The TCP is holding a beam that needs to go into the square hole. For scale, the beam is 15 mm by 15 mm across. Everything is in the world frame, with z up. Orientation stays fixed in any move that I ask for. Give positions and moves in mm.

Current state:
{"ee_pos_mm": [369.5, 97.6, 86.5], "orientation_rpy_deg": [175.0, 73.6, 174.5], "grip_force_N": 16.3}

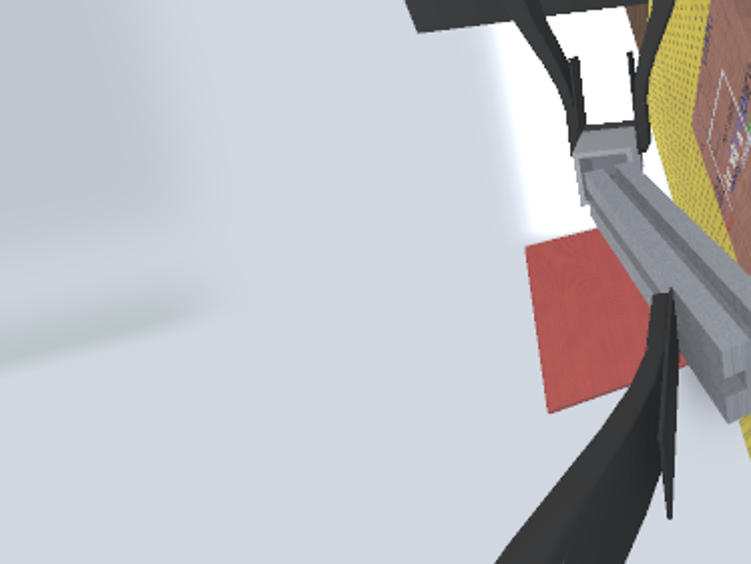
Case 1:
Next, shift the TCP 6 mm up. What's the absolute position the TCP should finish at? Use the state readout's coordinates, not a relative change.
[369.5, 97.6, 92.5]
